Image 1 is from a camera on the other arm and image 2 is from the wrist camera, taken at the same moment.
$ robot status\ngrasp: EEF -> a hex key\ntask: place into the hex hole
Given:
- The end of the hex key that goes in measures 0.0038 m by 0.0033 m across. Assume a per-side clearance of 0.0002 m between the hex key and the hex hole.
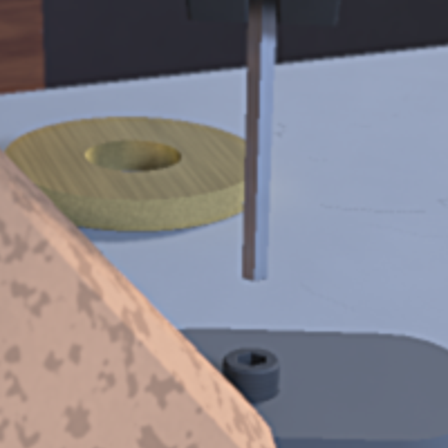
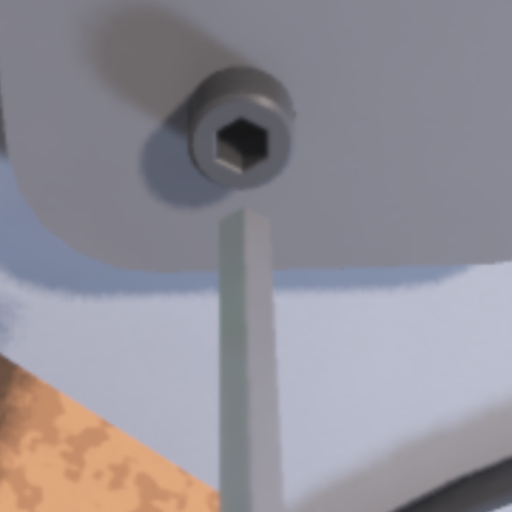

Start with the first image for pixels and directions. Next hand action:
It's lined up and straight, so slide it straight in.
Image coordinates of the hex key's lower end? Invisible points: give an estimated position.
(254, 276)
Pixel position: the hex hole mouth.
(251, 359)
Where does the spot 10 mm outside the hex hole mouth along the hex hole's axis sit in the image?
(253, 290)
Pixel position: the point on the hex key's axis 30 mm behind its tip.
(261, 50)
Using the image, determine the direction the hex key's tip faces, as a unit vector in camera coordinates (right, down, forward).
[-0.05, 0.88, 0.48]
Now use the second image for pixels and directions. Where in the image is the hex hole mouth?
(241, 145)
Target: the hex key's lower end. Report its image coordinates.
(244, 230)
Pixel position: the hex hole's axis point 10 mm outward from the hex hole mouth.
(243, 215)
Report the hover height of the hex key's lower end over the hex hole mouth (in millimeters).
12.0 mm
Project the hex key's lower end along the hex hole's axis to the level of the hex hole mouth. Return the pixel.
(241, 145)
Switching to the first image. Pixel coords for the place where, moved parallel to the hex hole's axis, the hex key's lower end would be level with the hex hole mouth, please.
(251, 359)
